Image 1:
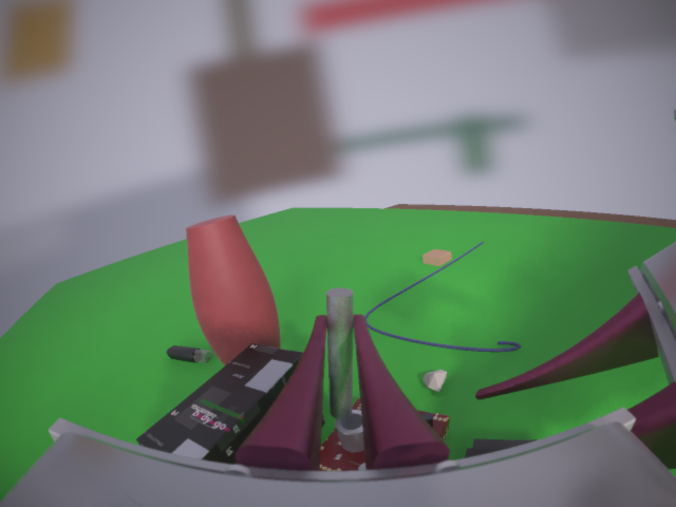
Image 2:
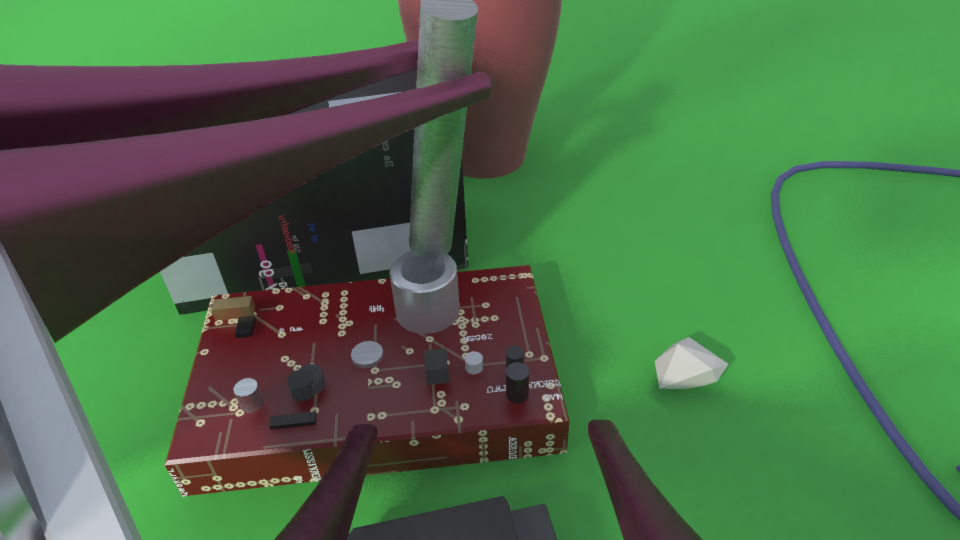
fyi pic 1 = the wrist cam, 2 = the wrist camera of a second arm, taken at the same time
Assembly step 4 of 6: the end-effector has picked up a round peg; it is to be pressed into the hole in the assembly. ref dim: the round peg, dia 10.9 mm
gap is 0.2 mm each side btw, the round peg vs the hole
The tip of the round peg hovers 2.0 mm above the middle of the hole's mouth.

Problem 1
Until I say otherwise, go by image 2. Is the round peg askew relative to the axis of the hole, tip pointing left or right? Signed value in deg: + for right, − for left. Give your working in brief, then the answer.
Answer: Tip at (430, 243)
50 mm back along its center line: (444, 69)
If it were straight, that would be at (410, 56)
The difference has a component of 31.0 px right
At about 4.86 px/mm, that's 31.0 / 4.86 = 6.4 mm
Its rear end leans asin(6.4 / 50) = 7° that way, so its tip points left
Final answer: -7

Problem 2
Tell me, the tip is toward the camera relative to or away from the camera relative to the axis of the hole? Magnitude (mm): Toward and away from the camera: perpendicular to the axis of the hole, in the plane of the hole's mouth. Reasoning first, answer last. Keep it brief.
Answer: Image 2: tip at (430, 243), hole at (422, 268)
Image 1: tip at (341, 411), hole at (352, 421)
Let g be the gap along the axis, d the offset away from image 2's camera, and s the offset to the right in image 2
s ≈ 2.5 mm
In image 2 it looks 6.2 mm out along the axis: 0.76 g + 0.65 d - 0.01 s = 6.2
In image 1 it looks -4.1 mm across the axis (right is positive): -0.79 d + 0.62 s = -4.1
Solving: g = 2.1 mm, d = 7.2 mm
Final answer: away, 7.2 mm

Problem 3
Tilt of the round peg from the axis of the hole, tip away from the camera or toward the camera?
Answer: away
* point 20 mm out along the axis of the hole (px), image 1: (344, 392)
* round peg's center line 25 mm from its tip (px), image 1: (340, 371)
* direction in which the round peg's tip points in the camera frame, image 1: [0.01, 0.98, 0.21]
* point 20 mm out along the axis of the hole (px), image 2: (415, 203)
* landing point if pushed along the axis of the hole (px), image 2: (430, 249)
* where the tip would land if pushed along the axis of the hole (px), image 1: (341, 414)

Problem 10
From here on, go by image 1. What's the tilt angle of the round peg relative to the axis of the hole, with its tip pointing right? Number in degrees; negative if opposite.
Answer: -10

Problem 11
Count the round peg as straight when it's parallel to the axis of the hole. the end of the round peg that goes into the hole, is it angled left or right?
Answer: left
